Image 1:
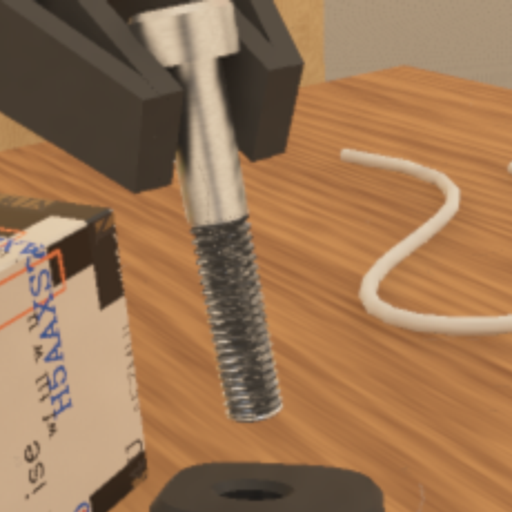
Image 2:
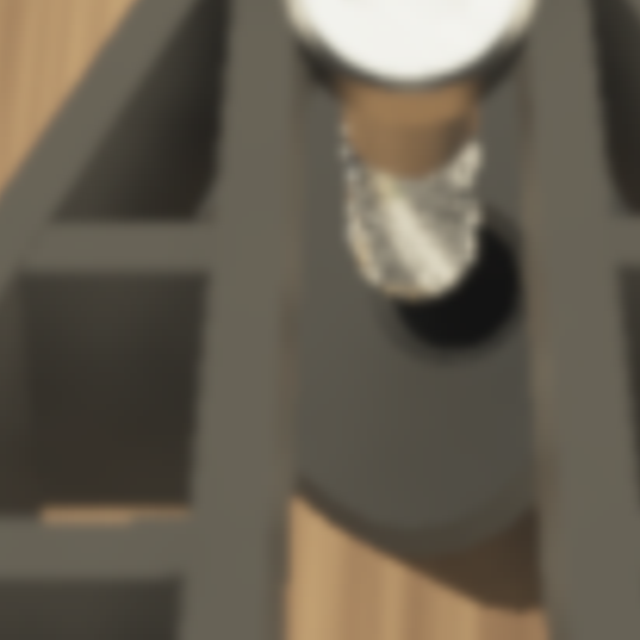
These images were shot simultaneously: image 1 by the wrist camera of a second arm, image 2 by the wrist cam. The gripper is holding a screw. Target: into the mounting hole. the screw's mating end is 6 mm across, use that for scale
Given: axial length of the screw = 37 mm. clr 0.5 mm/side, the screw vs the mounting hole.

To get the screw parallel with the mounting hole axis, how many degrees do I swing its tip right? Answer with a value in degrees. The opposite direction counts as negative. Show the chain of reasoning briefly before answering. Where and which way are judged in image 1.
Tip at (255, 412)
30 mm back along its center line: (195, 98)
If it were straight, that would be at (262, 93)
The difference has a component of 65.4 px left
At about 10.99 px/mm, that's 65.4 / 10.99 = 6.0 mm
Its back end leans asin(6.0 / 30) = 12° that way, so its tip points right
Answer: -12
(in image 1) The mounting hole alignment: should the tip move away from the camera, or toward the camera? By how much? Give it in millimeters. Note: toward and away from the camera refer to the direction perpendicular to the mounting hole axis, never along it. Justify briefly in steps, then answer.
Image 1: tip at (255, 412), mounting hole at (252, 489)
Image 2: tip at (413, 238), mounting hole at (452, 280)
Let g be the gap along the axis, d the offset away from image 1's camera, and s the offset to the right in image 1
s ≈ 0.1 mm
In image 1 it looks 7.8 mm out along the axis: 0.97 g + 0.25 d = 7.8
In image 2 it looks -0.3 mm across the axis (down is positive): 0.98 d + 0.18 s = -0.3
Solving: g = 8.1 mm, d = -0.3 mm
Answer: away, 0.3 mm
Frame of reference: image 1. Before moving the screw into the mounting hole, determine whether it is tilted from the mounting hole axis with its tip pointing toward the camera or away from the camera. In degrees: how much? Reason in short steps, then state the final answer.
If it were straight, the screw would be seen about 80° from end-on
It's seen about 71° from end-on
Its back end leans 80 - 71 = 9° toward the camera, so its tip points away from the camera
Answer: away, 9 deg
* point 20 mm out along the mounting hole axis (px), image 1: (256, 292)
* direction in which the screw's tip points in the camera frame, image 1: [0.17, 0.88, 0.44]
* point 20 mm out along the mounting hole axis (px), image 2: (344, 183)
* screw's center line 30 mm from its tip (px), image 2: (410, 36)
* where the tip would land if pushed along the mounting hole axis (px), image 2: (453, 274)
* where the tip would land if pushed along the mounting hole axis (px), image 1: (253, 490)
